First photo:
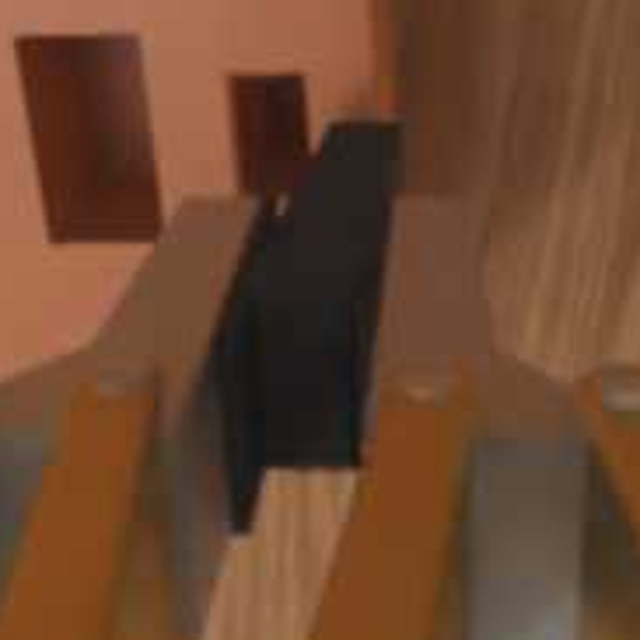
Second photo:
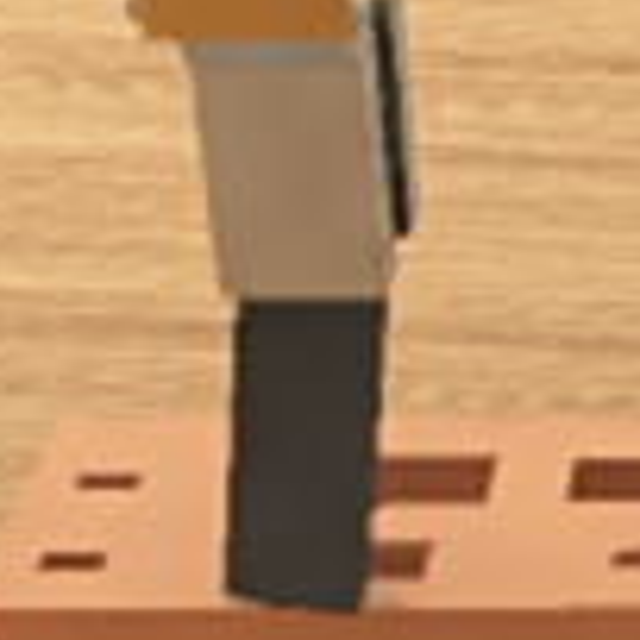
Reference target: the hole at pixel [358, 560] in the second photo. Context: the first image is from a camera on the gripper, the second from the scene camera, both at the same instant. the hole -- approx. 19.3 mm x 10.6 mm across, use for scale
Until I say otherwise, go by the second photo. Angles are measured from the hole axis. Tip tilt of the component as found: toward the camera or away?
As found, the tip is tilted 2° away from the camera.
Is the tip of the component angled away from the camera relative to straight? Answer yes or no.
yes
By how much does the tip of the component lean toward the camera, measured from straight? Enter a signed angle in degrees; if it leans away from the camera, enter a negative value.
-2°
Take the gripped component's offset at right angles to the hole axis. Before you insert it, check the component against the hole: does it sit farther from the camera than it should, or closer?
Closer
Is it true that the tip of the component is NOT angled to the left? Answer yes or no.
no
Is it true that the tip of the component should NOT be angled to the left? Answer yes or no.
yes
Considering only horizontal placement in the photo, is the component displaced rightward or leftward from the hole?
It's displaced leftward.
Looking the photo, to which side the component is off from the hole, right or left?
Left
